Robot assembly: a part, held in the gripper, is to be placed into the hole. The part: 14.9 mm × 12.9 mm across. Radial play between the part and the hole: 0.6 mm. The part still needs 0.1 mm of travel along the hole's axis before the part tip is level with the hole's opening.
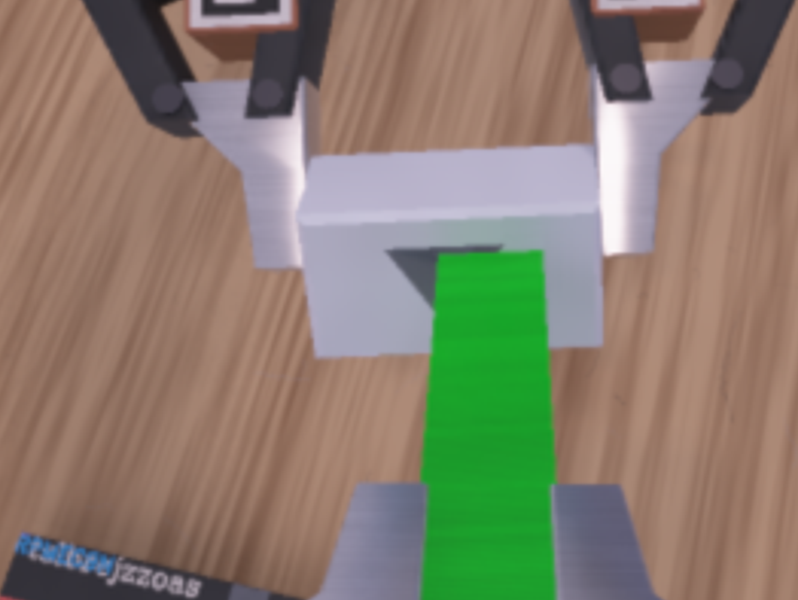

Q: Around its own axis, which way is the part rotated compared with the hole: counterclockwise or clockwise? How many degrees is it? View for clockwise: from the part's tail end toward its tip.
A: counterclockwise, 1°

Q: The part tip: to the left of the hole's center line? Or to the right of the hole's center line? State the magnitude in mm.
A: right, 6.7 mm

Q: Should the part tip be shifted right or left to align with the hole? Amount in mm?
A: left, 6.7 mm
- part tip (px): (492, 277)
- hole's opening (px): (445, 275)
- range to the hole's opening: 17.6 cm
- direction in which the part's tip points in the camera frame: [-0.01, -0.45, 0.90]
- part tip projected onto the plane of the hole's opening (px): (492, 276)
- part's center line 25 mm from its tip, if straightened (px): (491, 391)
